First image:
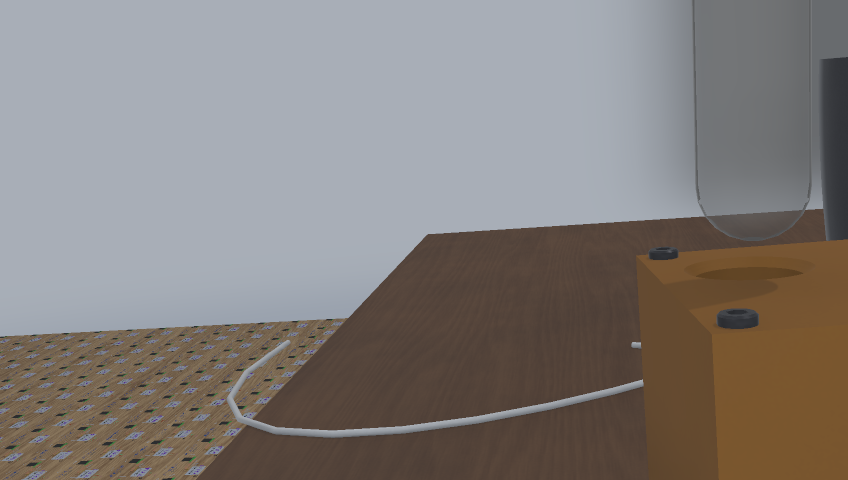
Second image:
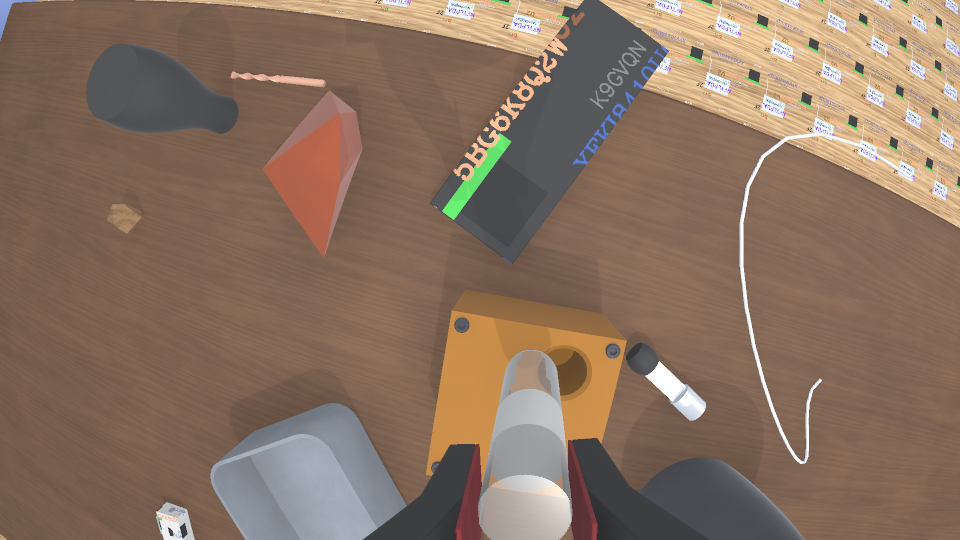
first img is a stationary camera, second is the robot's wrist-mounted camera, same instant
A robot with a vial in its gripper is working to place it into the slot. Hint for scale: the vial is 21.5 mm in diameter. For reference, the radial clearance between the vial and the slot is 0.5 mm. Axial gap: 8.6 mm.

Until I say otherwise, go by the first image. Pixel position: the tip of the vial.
(753, 239)
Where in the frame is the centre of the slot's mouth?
(748, 267)
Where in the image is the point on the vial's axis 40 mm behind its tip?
(751, 30)
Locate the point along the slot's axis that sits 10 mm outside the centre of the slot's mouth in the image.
(746, 220)
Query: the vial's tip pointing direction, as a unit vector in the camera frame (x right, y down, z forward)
[0.07, 0.98, 0.18]
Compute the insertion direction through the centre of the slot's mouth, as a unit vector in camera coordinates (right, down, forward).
[0.08, 0.99, 0.14]
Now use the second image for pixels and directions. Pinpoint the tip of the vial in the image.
(531, 368)
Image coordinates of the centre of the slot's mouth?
(562, 373)
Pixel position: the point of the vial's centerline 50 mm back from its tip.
(529, 413)
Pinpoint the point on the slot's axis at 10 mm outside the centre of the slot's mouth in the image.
(565, 380)
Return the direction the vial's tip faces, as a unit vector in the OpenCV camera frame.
[0.11, -0.12, 0.99]
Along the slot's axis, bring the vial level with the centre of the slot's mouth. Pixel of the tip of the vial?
(530, 362)
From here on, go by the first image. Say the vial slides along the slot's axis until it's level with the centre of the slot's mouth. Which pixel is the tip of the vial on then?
(755, 282)
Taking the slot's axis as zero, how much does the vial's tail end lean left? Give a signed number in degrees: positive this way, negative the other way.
-2
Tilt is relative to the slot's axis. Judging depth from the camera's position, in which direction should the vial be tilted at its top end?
Away from the camera's position
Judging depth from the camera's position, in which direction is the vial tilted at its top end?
Toward the camera's position
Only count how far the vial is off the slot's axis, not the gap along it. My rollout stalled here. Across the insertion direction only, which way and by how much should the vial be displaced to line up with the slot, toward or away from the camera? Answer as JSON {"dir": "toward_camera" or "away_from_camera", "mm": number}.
{"dir": "away_from_camera", "mm": 15}
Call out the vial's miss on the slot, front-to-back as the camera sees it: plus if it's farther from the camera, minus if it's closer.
-15 mm
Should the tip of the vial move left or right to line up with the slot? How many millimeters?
Left, 1 mm
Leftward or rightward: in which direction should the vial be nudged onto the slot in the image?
Leftward
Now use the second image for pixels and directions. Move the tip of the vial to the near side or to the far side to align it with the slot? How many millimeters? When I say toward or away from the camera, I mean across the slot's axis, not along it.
Far side, 8 mm
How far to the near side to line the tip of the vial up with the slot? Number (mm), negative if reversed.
-8
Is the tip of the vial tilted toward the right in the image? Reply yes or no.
yes
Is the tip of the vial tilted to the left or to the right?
The tip is tilted to the right.
